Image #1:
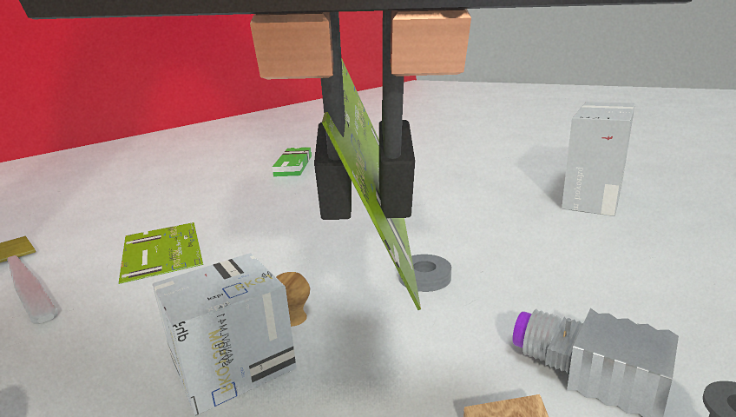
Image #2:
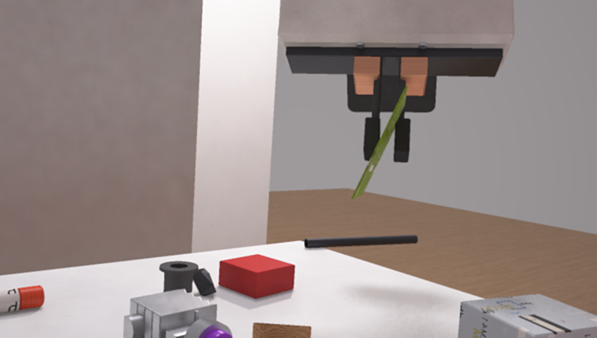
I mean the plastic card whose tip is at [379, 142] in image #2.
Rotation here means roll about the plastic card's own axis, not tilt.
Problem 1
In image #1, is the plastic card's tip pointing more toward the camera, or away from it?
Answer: away
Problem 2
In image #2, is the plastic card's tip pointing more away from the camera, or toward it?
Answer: toward
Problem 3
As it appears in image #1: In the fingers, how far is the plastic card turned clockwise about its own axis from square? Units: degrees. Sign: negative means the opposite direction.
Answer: -23
